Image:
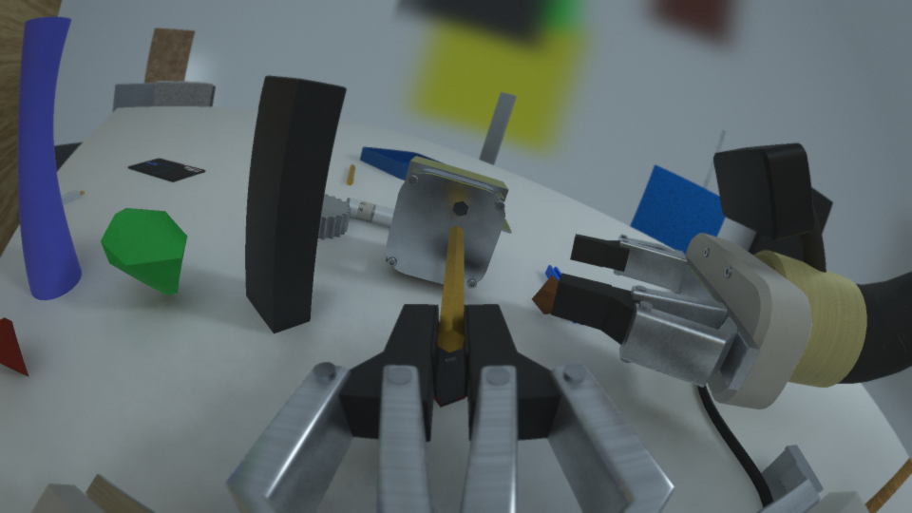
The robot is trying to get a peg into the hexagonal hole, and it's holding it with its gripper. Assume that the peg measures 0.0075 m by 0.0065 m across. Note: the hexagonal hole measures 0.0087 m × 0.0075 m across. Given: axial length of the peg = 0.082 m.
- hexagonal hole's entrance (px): (460, 208)
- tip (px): (456, 232)
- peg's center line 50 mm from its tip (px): (453, 282)
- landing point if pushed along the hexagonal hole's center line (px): (456, 221)
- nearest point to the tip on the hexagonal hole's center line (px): (460, 219)
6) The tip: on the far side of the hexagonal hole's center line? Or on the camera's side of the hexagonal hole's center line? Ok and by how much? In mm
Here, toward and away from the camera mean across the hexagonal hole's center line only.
far side, 6.9 mm
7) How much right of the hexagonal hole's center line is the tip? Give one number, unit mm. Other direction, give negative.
-1.9
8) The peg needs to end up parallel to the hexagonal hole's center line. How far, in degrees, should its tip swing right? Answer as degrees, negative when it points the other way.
-1
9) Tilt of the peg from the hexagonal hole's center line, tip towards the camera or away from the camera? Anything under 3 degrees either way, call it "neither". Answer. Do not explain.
neither
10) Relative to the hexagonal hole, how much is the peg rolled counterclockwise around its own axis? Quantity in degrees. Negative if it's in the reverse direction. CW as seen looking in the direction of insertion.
+11
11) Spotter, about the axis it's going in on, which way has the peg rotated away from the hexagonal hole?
Counterclockwise
